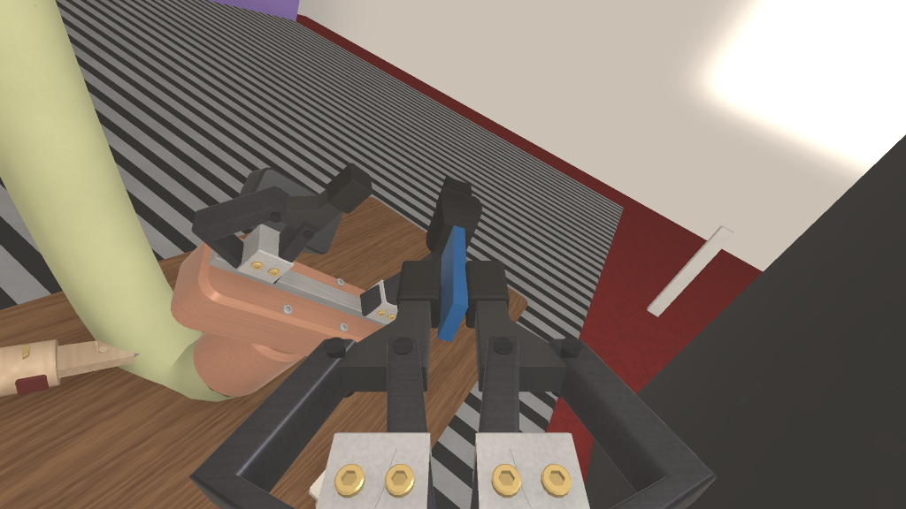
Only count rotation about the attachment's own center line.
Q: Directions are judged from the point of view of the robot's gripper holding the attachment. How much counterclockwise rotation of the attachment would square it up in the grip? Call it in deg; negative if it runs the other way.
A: +19
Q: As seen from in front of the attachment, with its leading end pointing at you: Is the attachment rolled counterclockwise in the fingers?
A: yes
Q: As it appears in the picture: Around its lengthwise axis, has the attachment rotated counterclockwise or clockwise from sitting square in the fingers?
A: clockwise
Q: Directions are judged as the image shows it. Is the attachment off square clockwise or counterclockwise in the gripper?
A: clockwise
